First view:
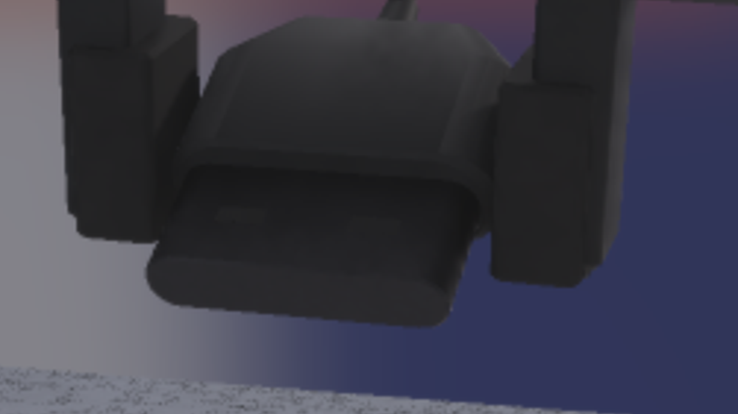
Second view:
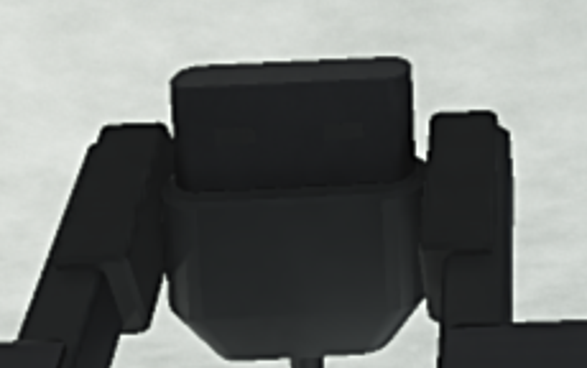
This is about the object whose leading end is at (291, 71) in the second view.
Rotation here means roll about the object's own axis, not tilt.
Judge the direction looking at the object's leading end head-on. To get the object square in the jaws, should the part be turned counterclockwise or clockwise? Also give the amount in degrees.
2° clockwise
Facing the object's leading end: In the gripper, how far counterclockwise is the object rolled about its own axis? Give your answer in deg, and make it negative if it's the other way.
2
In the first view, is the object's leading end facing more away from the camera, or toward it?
toward
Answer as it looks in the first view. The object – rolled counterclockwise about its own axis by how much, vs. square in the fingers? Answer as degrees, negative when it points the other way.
2
